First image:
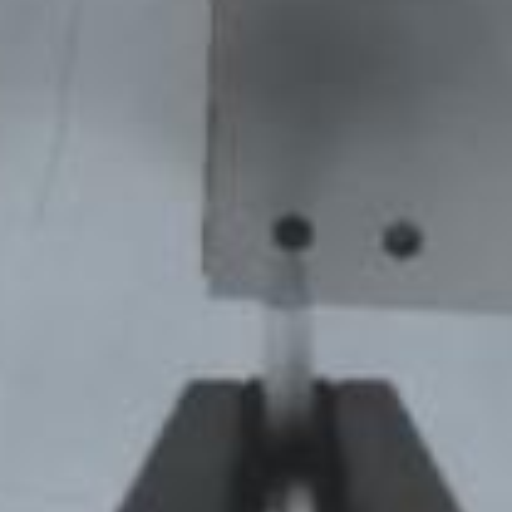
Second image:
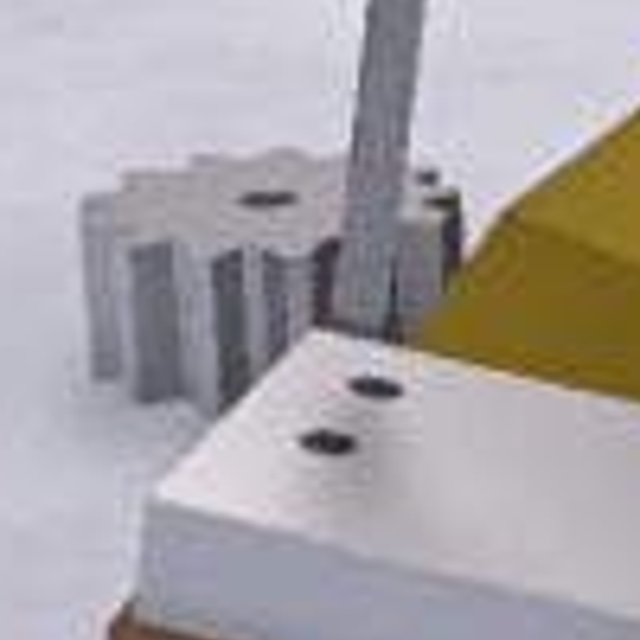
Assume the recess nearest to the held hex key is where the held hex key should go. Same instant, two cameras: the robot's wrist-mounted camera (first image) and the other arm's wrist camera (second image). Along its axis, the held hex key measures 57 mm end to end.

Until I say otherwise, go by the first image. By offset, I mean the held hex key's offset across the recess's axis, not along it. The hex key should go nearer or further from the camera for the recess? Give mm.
Nearer, 2 mm.

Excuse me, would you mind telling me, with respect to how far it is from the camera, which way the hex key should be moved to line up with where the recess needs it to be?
Nearer the camera

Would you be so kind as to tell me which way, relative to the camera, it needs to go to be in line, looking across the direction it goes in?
Toward the camera

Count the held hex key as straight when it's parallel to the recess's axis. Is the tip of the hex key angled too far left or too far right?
Too far left

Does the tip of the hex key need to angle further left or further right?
Further right
